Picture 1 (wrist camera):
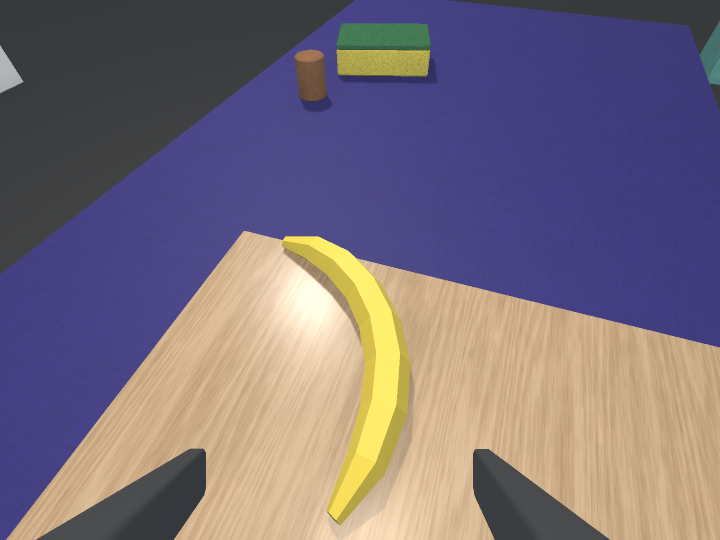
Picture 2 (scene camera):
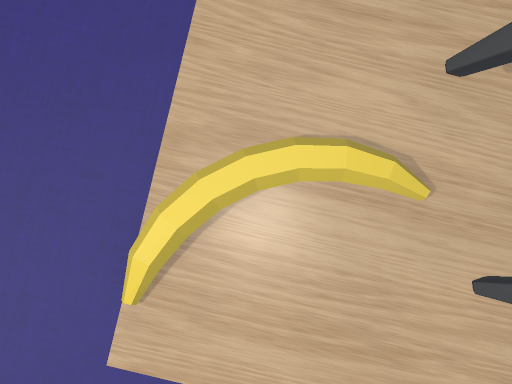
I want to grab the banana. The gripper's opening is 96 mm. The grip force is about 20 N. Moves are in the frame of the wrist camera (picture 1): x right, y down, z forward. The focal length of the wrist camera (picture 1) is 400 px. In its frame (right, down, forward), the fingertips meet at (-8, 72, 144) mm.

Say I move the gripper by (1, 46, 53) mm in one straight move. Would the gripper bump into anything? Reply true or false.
true
